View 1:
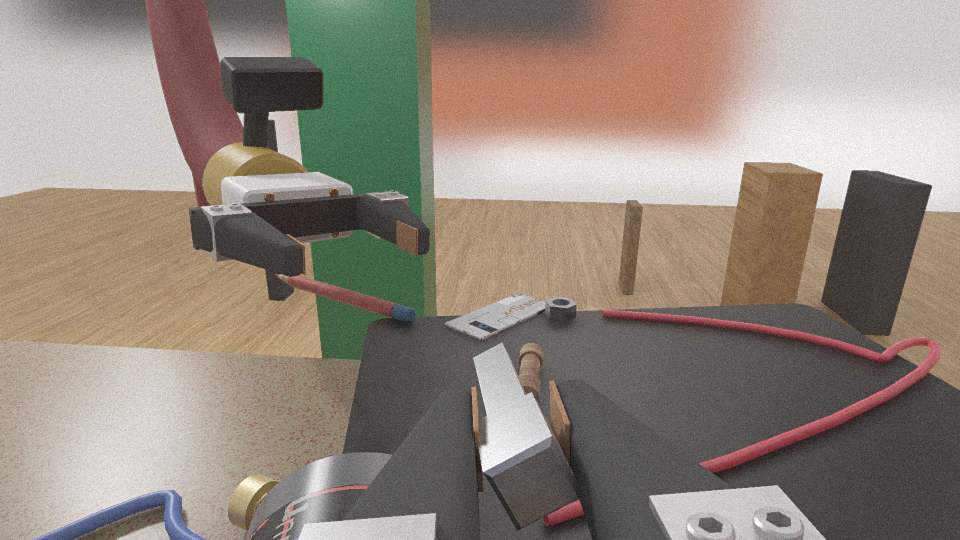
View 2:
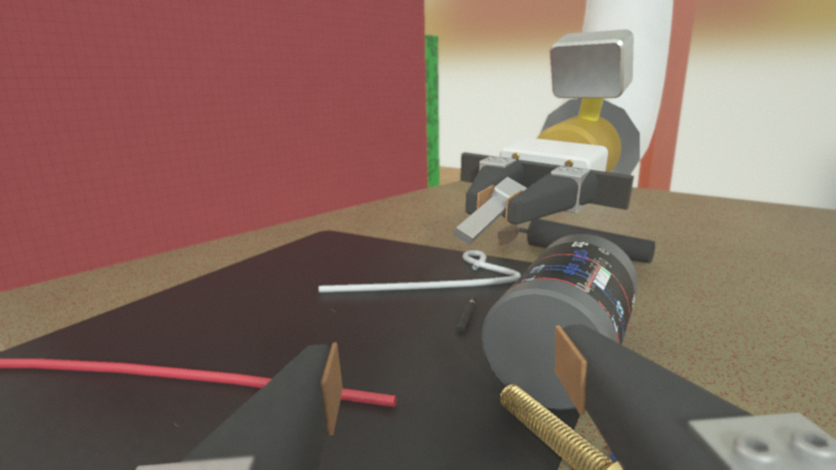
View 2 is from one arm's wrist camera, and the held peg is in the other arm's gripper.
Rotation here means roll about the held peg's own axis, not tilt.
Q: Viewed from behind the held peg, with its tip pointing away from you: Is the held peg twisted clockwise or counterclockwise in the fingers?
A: counterclockwise
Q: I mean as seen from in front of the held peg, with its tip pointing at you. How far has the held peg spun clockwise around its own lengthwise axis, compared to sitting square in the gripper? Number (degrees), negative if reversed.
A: 23.5
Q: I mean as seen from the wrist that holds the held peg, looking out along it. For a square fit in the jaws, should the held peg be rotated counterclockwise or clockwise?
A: clockwise
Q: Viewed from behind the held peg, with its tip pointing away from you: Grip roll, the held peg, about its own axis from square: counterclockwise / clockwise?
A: counterclockwise
